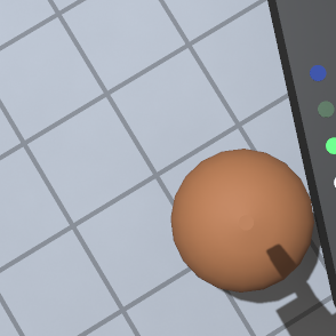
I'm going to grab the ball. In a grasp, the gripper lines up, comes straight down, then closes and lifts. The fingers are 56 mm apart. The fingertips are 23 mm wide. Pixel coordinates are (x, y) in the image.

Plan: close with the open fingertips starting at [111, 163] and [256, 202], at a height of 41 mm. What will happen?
A finger hits the ball on the way in.
